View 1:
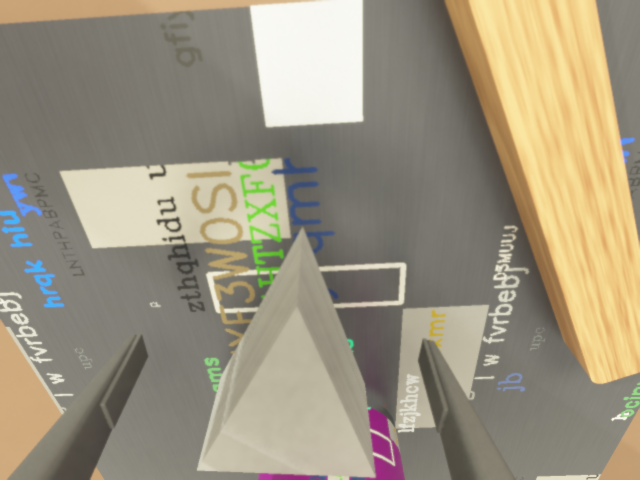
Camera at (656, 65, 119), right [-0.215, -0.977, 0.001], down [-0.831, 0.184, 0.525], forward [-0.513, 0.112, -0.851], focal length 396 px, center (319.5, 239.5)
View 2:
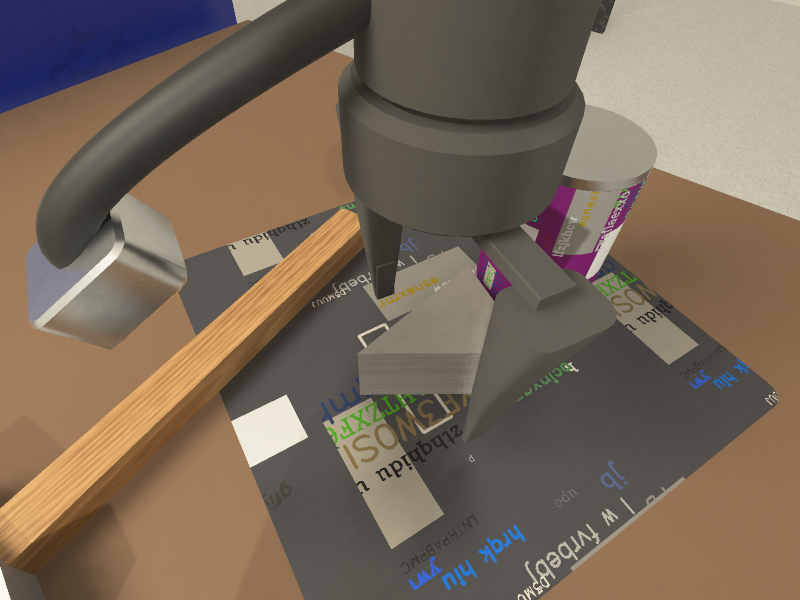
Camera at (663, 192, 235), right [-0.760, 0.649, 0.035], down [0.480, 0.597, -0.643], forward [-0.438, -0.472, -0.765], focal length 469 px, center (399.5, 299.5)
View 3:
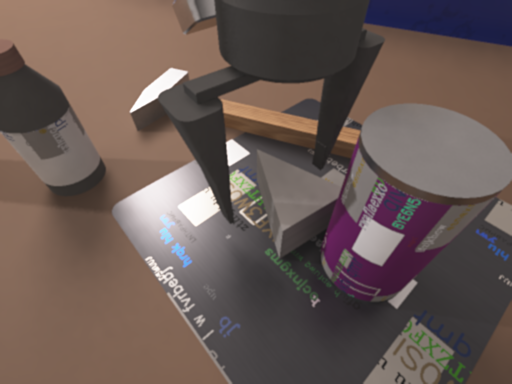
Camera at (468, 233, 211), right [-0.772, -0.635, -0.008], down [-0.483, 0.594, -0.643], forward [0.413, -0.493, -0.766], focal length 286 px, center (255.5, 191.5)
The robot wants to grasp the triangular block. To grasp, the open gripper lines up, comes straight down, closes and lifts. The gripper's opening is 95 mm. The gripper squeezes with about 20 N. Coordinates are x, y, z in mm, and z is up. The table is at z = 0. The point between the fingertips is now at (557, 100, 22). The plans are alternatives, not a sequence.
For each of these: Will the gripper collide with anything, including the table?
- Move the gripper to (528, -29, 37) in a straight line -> Yes
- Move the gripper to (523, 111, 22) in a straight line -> No
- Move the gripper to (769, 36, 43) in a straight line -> No
